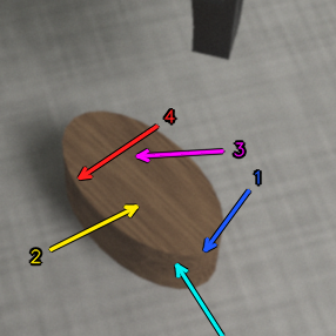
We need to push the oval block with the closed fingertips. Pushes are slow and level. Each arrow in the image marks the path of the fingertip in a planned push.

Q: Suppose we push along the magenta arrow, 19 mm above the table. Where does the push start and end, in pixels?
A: From (222, 151) to (138, 156)

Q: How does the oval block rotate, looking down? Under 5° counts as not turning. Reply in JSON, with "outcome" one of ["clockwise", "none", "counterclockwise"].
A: {"outcome": "counterclockwise"}
